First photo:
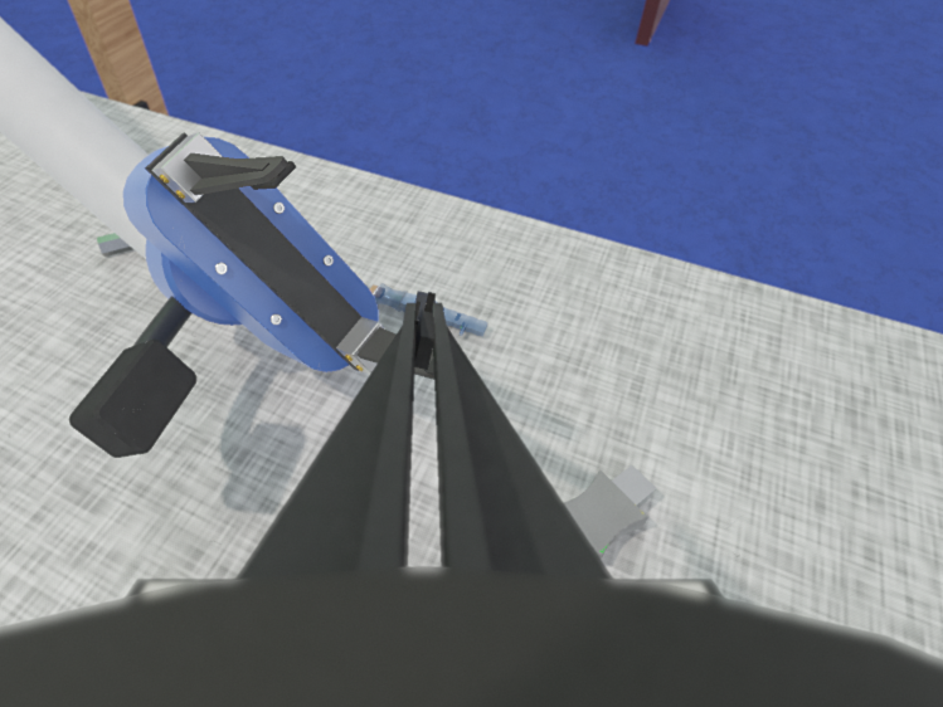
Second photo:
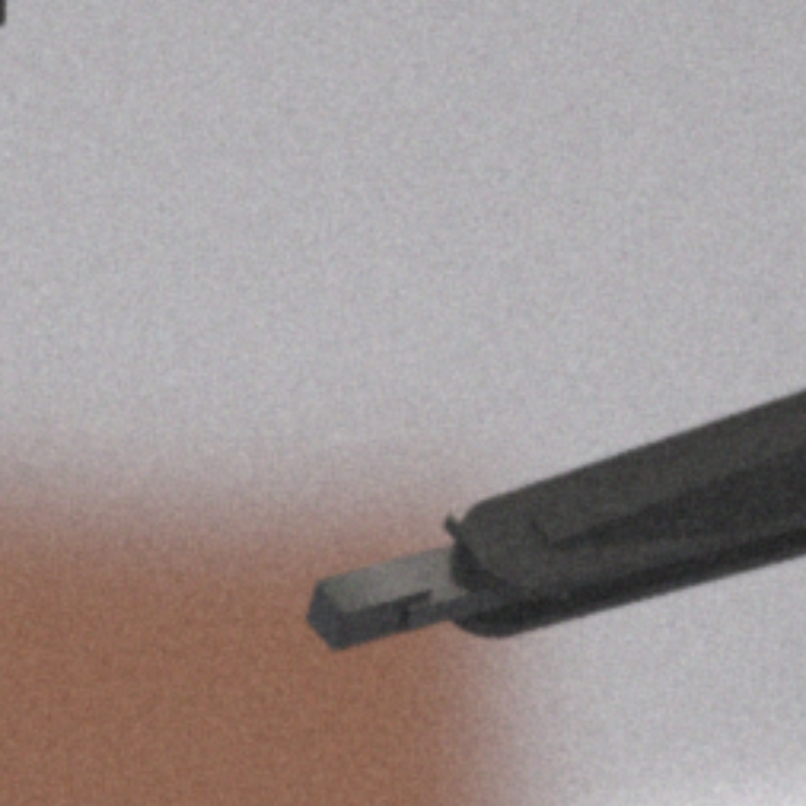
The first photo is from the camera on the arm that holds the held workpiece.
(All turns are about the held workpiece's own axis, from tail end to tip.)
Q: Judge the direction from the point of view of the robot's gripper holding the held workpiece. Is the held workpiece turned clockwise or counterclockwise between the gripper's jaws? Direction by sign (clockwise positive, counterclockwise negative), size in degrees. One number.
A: 12
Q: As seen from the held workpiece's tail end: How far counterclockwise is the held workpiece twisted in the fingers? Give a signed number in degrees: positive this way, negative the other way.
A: -12
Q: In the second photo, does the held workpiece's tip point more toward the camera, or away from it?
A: Toward
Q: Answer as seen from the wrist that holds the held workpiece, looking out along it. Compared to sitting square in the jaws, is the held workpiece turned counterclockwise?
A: No
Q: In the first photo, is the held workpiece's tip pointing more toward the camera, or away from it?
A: Away
